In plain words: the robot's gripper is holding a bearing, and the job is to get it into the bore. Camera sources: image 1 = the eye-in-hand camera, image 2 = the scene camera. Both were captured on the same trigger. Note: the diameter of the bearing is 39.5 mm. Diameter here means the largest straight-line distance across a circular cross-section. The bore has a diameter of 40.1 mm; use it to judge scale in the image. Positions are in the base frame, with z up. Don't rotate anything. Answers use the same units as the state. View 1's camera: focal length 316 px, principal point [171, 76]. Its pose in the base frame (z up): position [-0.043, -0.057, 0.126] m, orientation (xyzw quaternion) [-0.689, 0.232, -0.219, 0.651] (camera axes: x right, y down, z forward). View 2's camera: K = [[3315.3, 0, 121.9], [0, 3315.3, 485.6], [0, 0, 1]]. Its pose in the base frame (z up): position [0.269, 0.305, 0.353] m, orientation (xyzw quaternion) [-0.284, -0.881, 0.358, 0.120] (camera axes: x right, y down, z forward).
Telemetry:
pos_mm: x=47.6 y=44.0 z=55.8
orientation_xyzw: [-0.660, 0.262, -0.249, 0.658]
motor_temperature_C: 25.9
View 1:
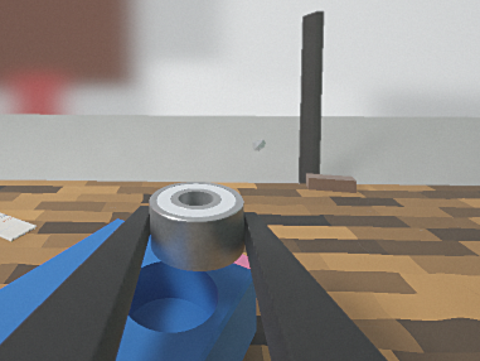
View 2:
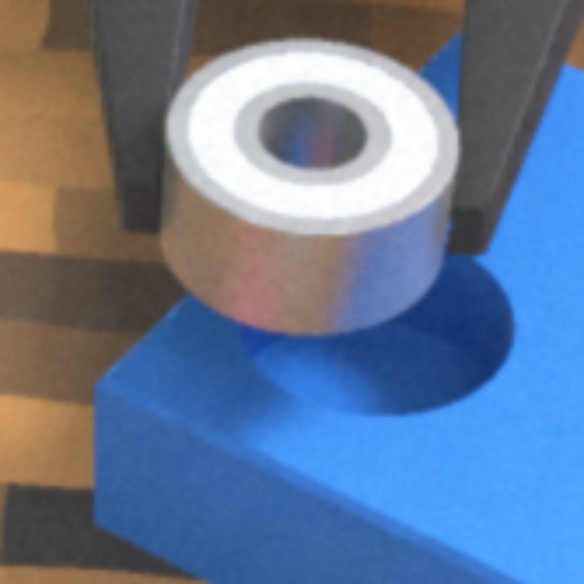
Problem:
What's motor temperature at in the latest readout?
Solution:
25.9 C

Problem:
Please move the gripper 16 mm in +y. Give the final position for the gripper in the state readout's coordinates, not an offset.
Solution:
x=47.6 y=60.0 z=55.8

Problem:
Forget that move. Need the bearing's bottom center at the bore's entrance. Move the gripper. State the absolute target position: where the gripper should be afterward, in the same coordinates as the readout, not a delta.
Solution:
x=36.1 y=47.9 z=36.7
